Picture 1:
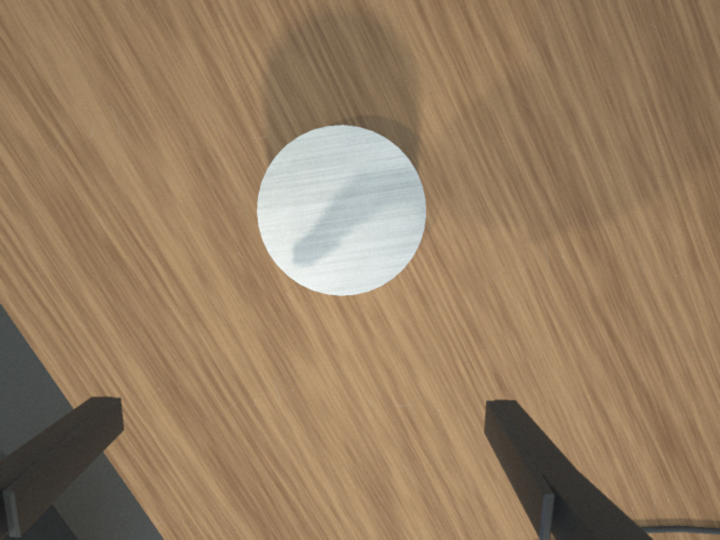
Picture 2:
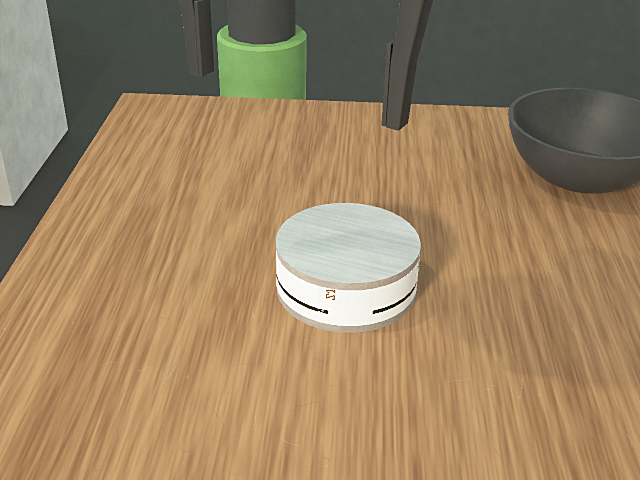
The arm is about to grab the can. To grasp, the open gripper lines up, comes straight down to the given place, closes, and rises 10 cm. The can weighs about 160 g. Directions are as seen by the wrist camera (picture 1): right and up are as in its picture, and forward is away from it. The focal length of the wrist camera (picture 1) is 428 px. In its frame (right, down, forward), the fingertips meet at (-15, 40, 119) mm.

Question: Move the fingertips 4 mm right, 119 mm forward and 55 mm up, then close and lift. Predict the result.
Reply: It's held firmly, and lifts cleanly.

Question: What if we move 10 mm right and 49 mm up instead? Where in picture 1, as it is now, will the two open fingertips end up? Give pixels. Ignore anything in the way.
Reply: (161, 236) and (522, 240)
